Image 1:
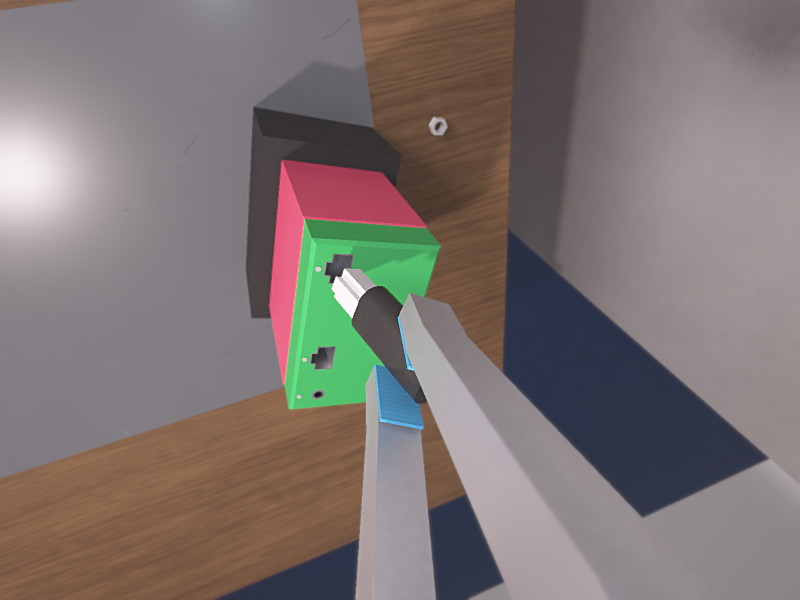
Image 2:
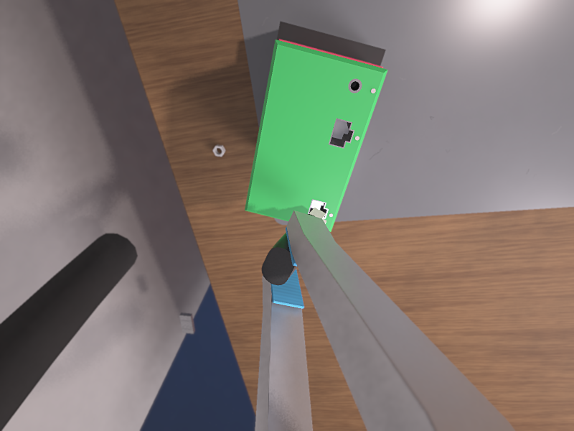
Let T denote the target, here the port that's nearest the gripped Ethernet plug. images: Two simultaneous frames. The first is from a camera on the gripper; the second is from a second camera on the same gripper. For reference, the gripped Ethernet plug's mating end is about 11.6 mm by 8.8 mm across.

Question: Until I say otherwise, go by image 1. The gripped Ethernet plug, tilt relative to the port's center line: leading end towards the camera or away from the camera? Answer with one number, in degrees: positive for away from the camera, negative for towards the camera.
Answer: -10

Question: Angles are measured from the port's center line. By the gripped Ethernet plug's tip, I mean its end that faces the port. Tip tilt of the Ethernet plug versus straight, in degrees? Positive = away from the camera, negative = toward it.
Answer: -10°

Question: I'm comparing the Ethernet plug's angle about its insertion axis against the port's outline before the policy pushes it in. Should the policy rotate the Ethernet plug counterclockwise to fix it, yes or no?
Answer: Yes.

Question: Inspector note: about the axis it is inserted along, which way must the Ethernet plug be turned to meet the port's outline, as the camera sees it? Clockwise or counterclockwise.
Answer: counterclockwise

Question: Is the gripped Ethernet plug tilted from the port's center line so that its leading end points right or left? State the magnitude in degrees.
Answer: left, 13°

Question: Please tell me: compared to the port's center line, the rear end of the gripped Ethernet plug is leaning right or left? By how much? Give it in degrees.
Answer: right, 13°

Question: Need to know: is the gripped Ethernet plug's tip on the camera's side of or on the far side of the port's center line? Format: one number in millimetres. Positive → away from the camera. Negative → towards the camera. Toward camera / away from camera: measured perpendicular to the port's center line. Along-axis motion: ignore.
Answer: -0.1

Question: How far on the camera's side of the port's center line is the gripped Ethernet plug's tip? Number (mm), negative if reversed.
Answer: 0.1

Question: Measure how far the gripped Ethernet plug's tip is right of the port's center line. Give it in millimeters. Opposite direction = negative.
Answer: 0.0

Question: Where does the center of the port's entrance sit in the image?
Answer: (340, 269)

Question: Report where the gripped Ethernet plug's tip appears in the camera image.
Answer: (346, 282)

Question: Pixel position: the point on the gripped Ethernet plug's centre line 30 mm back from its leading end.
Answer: (394, 335)

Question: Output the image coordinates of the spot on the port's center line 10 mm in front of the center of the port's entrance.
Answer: (347, 284)

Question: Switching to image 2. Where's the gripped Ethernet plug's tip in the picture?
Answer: (315, 219)

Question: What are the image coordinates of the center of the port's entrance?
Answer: (316, 211)

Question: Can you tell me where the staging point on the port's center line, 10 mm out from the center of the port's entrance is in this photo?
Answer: (315, 220)

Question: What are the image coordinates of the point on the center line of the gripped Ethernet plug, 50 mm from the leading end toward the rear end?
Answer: (278, 265)

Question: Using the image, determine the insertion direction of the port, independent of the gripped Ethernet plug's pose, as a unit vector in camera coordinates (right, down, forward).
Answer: [0.09, -0.48, 0.87]

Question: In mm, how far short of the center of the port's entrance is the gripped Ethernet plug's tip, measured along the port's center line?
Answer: 9.0 mm

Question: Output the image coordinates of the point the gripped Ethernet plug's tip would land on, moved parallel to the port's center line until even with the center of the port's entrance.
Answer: (316, 211)

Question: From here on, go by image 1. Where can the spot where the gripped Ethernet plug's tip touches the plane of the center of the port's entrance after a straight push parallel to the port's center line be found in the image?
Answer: (340, 269)

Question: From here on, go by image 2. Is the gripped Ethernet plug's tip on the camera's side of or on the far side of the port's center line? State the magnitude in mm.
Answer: far side, 0.1 mm
